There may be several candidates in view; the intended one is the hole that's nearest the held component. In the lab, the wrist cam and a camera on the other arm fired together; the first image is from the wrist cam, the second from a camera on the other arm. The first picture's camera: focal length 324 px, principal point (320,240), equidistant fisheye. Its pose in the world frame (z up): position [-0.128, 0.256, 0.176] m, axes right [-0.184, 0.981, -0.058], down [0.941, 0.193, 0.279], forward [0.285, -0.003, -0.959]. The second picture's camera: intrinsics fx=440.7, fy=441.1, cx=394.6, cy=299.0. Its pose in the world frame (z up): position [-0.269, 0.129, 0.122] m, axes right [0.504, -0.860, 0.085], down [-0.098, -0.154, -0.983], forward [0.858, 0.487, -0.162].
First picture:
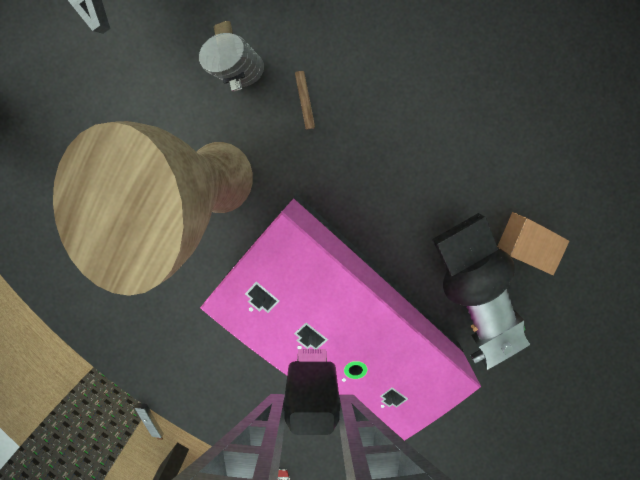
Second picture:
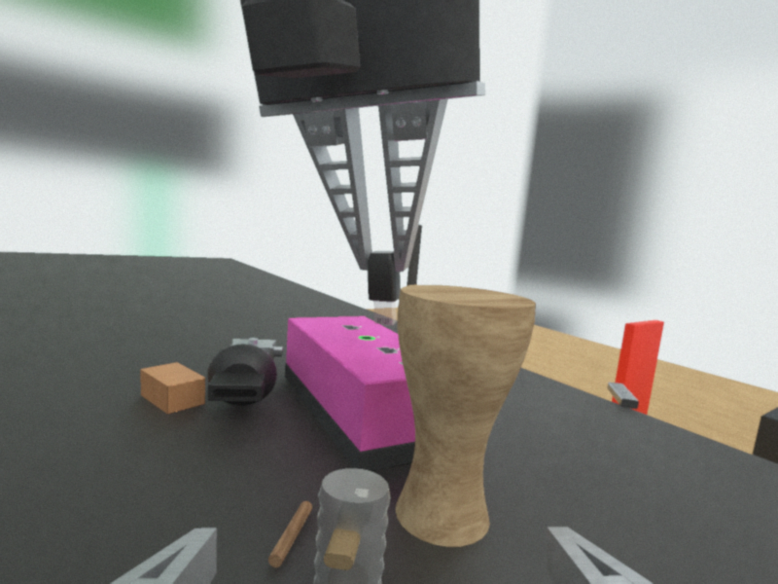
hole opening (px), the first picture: (311,336)
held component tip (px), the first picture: (312,355)
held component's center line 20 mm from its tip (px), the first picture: (312,382)
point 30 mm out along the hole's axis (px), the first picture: (304,377)
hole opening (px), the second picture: (386,350)
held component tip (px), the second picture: (385,323)
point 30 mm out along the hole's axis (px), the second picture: (390,302)
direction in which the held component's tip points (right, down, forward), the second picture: [0.03, 0.97, 0.24]
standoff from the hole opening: 17 mm
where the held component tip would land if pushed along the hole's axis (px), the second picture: (383,350)
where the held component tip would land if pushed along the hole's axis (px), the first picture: (314,334)
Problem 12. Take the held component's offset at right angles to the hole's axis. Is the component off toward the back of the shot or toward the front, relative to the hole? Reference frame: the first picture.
Toward the front
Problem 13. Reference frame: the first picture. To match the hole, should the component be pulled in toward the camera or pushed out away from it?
Pushed out
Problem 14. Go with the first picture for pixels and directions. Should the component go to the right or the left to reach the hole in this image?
The left
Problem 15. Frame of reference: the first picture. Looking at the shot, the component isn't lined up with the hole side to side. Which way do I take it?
Left
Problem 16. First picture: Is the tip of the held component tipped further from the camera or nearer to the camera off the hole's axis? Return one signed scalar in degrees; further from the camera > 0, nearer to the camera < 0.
7
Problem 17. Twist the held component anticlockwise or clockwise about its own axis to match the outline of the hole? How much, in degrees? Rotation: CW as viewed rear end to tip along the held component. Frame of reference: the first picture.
42° clockwise
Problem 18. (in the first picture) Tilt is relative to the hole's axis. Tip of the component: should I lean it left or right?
Right.
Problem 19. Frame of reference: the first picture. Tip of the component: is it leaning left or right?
Left.
